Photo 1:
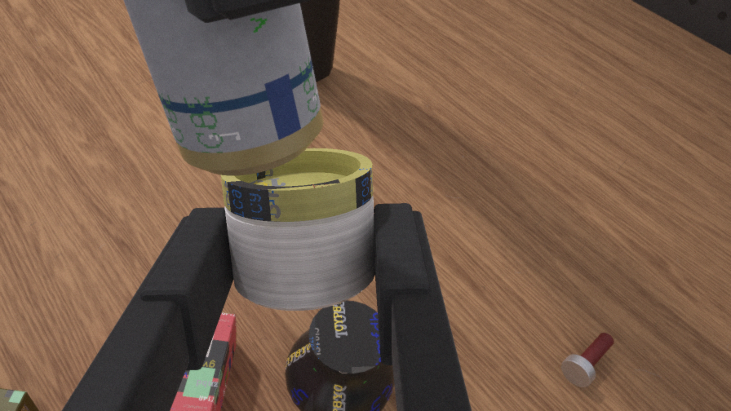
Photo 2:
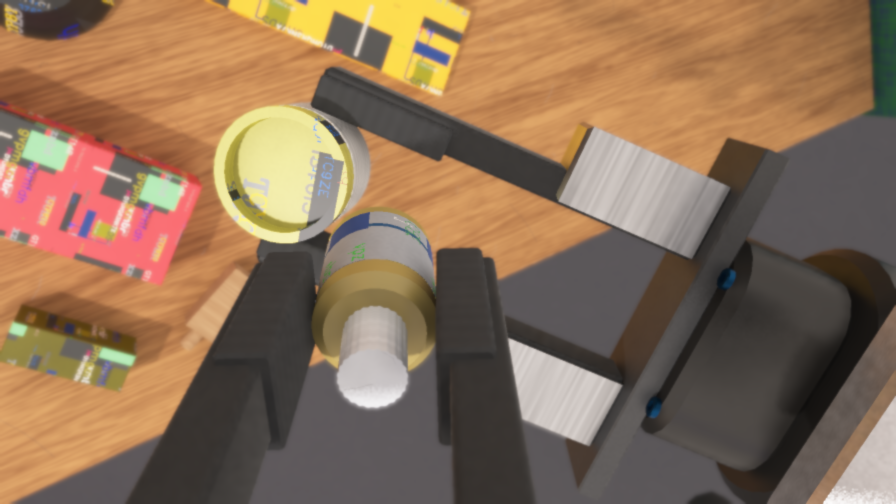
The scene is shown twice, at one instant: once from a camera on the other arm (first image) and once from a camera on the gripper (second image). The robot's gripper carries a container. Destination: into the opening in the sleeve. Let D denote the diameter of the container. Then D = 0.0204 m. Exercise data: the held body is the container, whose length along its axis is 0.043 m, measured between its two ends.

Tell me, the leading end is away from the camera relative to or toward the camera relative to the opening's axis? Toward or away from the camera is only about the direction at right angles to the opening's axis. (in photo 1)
Toward
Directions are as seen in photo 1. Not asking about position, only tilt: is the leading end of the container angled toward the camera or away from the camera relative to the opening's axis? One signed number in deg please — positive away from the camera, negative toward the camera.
12.4
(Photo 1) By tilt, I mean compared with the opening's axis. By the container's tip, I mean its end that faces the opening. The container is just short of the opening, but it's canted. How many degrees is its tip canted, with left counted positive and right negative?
-8.5°
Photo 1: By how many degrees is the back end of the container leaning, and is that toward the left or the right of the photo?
8.5°, toward the left.
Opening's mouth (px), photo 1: [297, 166]
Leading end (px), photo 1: [256, 145]
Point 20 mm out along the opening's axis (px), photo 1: [289, 60]
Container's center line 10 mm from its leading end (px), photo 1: [237, 80]
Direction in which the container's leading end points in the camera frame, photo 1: [0.14, 0.82, 0.55]
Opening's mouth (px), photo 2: [280, 176]
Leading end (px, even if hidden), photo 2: [379, 250]
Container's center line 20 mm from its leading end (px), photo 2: [377, 300]
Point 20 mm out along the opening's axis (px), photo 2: [243, 191]
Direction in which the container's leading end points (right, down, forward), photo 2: [-0.06, -0.43, 0.90]
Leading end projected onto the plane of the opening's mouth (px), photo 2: [390, 238]
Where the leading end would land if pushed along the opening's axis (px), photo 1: [263, 215]
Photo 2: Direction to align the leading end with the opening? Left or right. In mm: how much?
23 mm left
